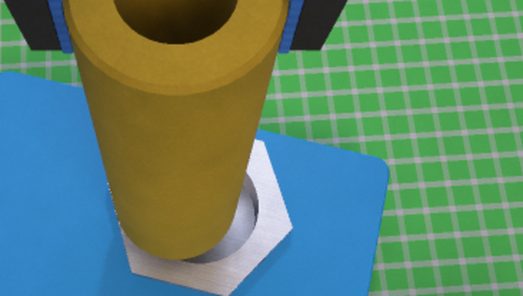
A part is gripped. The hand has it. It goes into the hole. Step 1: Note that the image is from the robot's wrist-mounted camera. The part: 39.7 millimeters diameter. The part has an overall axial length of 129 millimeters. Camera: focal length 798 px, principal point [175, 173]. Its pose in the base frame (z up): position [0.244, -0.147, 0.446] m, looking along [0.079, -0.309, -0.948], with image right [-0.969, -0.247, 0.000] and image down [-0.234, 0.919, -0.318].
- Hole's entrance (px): [199, 205]
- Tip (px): [175, 199]
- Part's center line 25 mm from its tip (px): [175, 175]
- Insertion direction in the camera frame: [0.00, 0.32, 0.95]
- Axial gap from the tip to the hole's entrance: 7.9 mm
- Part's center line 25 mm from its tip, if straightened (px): [175, 175]
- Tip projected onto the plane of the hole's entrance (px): [175, 206]

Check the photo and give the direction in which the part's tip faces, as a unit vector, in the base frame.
[0.00, 0.00, -1.00]

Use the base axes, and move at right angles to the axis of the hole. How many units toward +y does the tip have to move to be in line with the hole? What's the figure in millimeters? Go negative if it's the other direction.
-2.4

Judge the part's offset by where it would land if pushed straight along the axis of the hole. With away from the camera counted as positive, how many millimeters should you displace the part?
0.9 mm

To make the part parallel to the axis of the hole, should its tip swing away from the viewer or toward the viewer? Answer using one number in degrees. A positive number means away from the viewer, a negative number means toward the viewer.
0.0

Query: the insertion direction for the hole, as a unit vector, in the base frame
[0.00, 0.00, -1.00]

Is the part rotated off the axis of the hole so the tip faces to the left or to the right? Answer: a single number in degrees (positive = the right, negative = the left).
0.0

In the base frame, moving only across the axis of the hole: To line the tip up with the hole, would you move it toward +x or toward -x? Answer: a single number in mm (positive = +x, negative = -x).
-7.6
